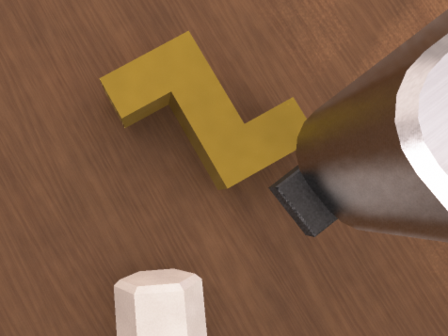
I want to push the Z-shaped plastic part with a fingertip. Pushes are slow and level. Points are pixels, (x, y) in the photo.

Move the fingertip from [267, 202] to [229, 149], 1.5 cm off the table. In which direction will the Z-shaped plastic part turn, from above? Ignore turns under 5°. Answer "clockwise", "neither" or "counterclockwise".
neither
